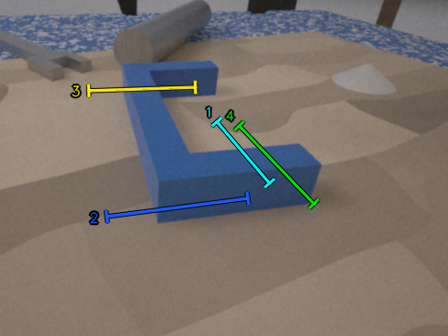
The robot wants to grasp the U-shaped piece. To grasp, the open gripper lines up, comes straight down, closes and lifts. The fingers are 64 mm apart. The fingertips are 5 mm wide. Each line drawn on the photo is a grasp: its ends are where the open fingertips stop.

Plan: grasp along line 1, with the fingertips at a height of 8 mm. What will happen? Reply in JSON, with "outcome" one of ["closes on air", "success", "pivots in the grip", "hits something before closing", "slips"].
{"outcome": "hits something before closing"}
